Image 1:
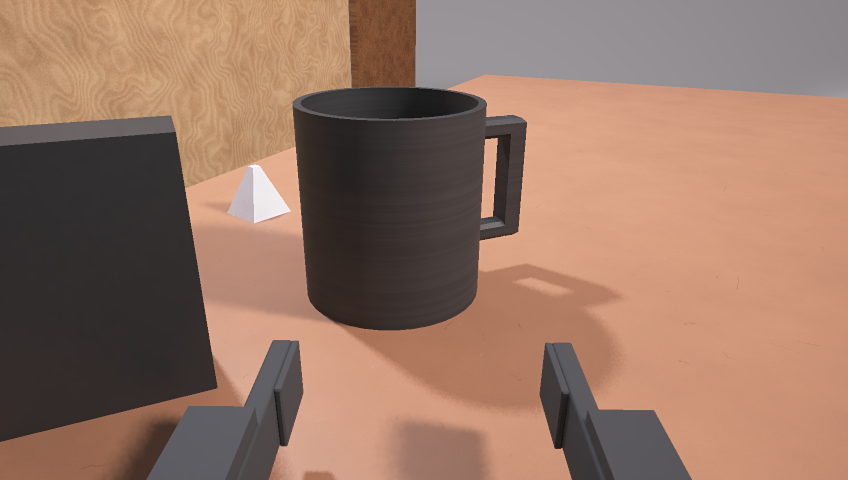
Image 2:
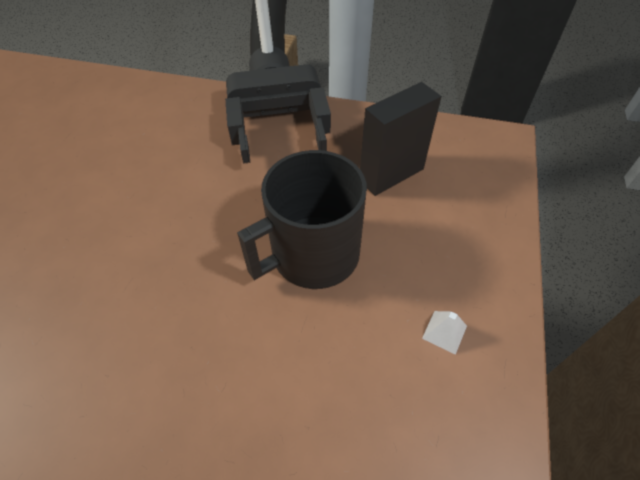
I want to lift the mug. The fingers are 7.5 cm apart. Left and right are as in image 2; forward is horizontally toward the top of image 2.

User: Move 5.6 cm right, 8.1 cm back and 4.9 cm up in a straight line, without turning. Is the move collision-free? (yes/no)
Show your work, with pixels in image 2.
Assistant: Path of the gripper's tip: (284, 151) to (340, 174)
Height above the table: 3.0 cm to 7.9 cm
After 7.1 cm, a finger hits the box at (363, 128).
Answer: no
